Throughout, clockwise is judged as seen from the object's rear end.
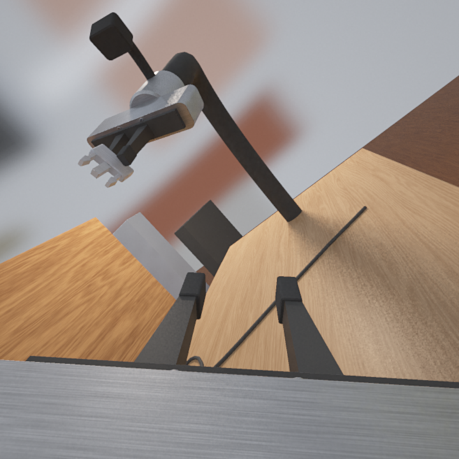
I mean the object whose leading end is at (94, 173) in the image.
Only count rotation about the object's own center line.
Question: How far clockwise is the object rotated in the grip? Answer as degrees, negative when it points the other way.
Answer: 29
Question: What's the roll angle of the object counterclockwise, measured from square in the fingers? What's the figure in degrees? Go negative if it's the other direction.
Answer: -29
